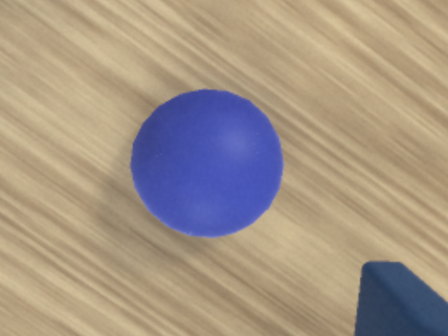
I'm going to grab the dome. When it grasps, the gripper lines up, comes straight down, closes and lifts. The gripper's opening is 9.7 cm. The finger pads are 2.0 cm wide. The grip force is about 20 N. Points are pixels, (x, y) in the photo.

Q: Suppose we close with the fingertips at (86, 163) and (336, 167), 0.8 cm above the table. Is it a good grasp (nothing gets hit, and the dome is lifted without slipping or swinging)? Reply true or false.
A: true
